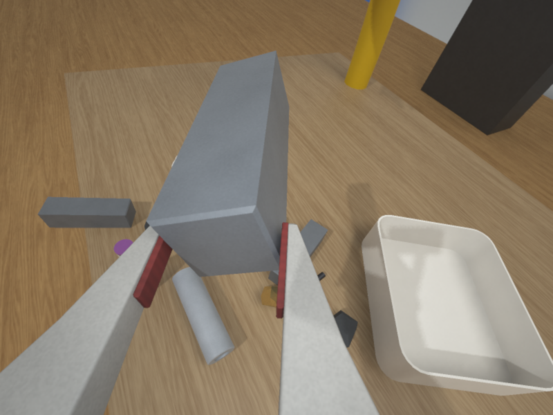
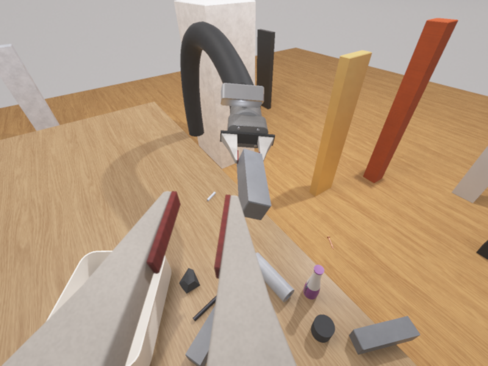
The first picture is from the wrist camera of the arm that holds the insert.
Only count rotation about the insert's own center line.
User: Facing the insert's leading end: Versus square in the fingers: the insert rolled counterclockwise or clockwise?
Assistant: clockwise

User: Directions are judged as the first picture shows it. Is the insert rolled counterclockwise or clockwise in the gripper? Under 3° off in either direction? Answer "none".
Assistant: counterclockwise

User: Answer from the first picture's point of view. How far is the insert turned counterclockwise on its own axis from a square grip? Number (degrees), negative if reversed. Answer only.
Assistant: +15.3
